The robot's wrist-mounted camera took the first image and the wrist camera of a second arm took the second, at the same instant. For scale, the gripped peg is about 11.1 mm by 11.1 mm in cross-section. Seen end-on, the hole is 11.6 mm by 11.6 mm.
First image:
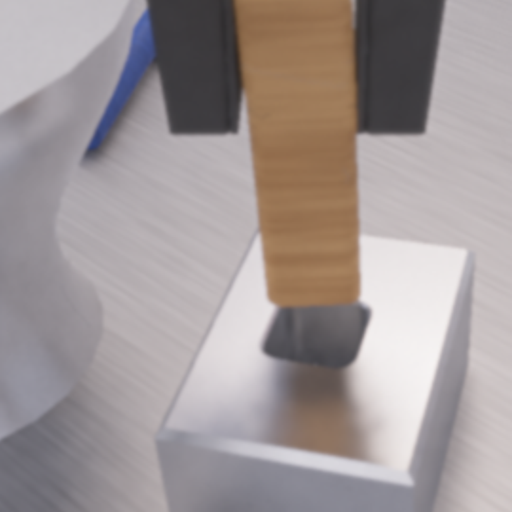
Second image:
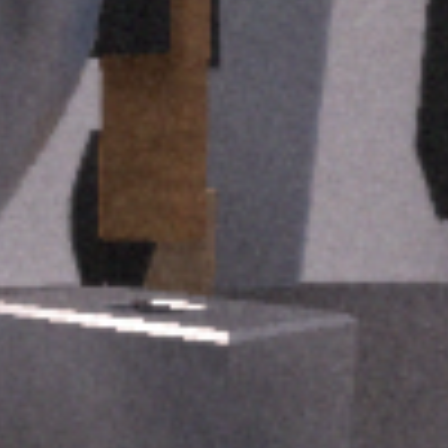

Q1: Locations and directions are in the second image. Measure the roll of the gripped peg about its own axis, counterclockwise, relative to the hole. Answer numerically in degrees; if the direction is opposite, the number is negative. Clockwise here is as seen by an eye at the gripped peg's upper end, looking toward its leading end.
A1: 15
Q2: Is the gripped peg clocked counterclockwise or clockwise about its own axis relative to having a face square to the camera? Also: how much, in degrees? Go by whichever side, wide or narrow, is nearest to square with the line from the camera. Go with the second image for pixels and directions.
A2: clockwise, 21 deg
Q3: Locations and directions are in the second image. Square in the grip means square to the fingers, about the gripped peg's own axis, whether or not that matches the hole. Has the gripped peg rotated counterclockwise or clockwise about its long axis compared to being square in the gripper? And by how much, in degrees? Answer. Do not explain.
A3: 0 deg
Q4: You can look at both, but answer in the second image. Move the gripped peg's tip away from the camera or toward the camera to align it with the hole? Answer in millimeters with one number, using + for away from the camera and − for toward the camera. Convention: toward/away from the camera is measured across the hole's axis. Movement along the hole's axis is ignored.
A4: -0.1
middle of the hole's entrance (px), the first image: [316, 328]
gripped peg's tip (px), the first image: [314, 274]
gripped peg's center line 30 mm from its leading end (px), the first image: [298, 45]
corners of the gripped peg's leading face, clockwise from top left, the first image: [268, 247], [360, 243], [362, 303], [265, 307]
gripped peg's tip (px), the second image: [152, 237]
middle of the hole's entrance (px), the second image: [150, 306]
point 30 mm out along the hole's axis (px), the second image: [159, 63]
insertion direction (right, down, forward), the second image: [-0.04, 0.98, 0.18]
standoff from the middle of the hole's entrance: 8.6 mm
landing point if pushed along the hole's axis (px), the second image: [149, 306]
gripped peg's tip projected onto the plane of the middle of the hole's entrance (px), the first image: [317, 327]
